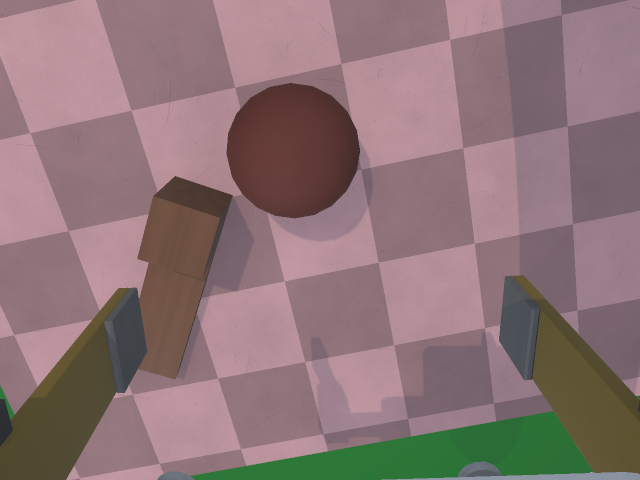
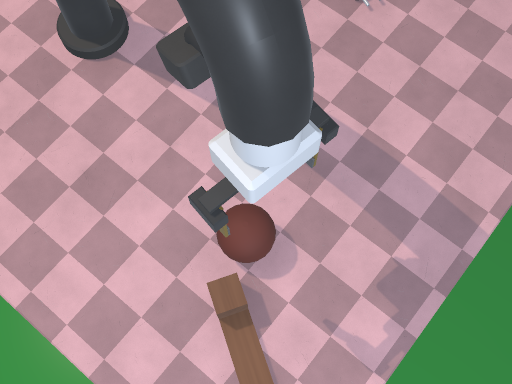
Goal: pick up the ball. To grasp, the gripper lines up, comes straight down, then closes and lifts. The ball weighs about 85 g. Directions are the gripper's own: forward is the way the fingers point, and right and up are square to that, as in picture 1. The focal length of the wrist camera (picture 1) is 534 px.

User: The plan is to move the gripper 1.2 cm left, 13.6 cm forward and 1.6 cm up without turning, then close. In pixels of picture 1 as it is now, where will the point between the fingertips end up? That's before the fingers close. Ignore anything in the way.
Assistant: (291, 154)

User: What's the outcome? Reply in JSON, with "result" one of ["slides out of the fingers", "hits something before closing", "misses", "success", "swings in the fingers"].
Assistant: {"result": "success"}

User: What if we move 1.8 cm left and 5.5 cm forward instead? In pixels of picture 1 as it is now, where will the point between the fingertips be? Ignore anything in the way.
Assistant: (268, 243)

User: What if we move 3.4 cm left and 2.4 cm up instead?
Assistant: (178, 229)

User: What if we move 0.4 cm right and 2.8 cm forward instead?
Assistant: (333, 271)

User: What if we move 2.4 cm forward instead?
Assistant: (320, 276)

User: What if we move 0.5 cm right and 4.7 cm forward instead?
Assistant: (335, 249)

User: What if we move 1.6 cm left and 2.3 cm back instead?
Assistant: (250, 365)

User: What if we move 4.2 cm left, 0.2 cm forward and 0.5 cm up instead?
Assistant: (158, 299)

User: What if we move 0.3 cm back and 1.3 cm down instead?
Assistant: (323, 364)
